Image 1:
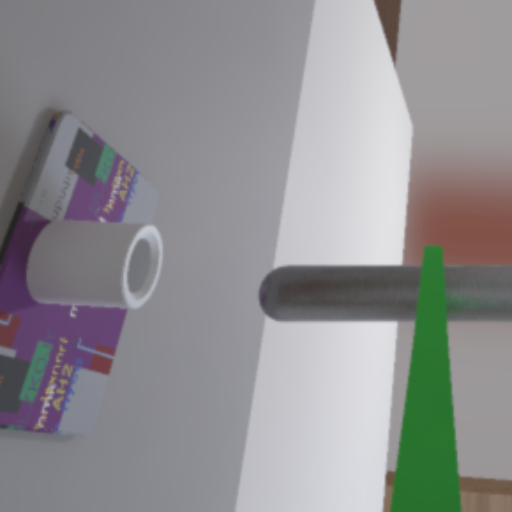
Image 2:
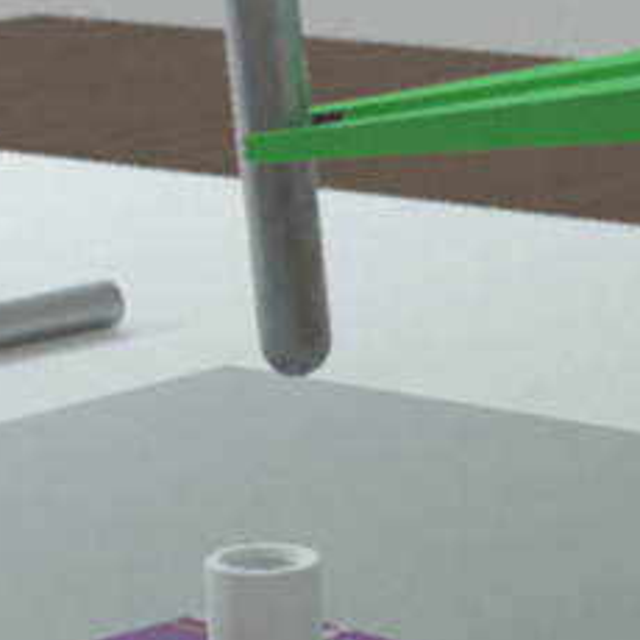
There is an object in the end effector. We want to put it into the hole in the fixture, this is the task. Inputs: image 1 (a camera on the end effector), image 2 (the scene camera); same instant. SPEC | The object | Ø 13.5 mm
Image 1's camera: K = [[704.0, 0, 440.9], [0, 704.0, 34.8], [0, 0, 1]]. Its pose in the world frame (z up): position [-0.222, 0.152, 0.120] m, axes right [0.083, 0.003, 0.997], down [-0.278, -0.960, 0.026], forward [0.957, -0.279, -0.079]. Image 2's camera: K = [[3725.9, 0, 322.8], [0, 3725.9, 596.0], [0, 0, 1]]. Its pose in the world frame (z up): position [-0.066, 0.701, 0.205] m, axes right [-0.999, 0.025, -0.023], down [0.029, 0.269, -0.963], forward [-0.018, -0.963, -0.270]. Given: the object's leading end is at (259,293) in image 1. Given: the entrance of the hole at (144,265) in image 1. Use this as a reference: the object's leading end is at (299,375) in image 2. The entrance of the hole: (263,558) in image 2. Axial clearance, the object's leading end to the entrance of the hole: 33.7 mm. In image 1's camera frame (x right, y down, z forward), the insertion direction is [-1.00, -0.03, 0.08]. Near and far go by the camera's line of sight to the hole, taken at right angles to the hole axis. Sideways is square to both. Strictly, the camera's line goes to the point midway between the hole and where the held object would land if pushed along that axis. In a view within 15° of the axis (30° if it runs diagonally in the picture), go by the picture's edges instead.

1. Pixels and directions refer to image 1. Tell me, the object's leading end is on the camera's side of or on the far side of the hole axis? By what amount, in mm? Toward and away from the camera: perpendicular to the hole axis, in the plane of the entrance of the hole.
5.4 mm to the camera's side

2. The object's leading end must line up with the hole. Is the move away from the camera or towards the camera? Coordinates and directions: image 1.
away

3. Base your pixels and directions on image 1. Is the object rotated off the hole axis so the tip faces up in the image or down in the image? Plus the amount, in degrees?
3 degrees down

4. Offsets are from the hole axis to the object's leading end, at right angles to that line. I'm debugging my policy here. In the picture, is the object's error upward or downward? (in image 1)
Downward

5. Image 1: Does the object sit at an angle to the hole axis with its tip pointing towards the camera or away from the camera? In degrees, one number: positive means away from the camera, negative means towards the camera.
-3

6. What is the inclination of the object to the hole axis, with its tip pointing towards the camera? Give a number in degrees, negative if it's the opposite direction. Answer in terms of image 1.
+3
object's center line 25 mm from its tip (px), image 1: (359,293)
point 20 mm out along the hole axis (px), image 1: (217,269)
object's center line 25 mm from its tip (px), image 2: (285,240)
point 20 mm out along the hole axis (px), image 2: (260,451)
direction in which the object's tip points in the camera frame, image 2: [0.10, 0.95, 0.28]
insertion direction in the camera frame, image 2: [0.02, 0.96, 0.27]
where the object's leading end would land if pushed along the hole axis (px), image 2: (303,555)
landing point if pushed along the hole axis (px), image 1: (130,286)

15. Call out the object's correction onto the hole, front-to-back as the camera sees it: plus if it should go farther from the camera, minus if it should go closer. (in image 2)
-1.1 mm

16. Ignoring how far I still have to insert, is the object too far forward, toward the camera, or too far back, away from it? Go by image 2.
It's too far back.

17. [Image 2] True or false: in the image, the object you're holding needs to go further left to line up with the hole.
True
